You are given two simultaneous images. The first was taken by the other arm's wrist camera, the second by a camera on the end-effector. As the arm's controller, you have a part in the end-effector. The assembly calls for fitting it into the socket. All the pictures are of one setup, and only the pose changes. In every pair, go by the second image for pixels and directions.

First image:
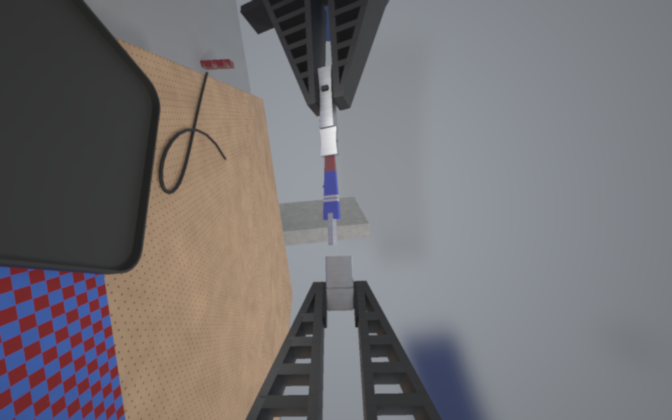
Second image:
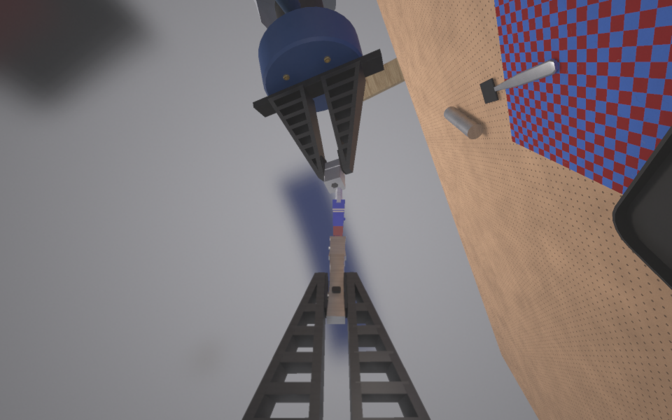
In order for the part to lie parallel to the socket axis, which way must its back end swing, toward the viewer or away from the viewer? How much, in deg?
away, 4 degrees
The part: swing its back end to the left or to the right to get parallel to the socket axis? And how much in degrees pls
right, 1 degree
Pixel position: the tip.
[338, 189]
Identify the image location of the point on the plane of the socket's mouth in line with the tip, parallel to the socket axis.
[338, 184]
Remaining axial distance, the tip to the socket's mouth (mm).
5.3 mm

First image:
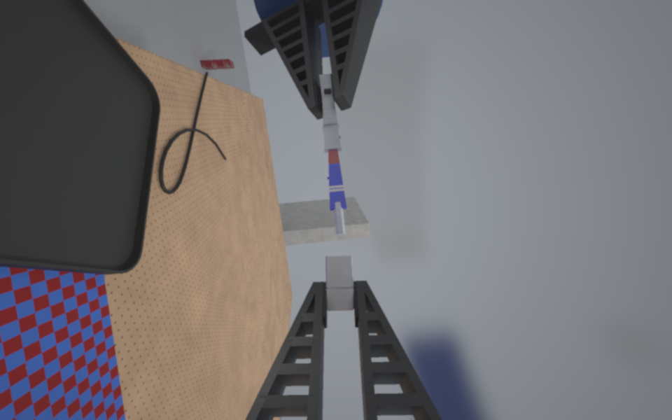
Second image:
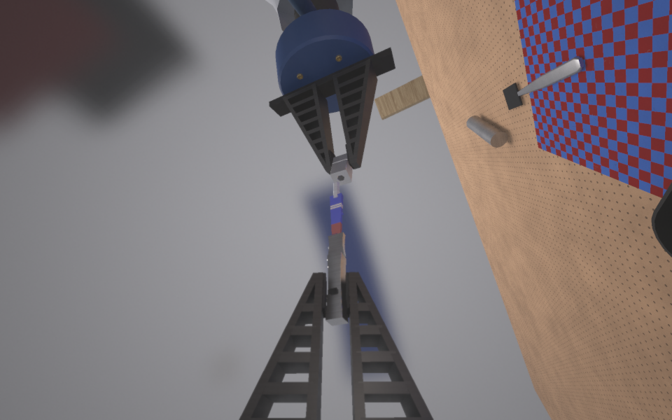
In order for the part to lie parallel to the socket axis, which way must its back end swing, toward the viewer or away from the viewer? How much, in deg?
toward, 3 degrees
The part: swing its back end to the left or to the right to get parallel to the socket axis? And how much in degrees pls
left, 6 degrees
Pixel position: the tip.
[336, 183]
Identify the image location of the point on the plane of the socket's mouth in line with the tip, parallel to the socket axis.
[337, 175]
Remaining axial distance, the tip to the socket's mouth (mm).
10.2 mm
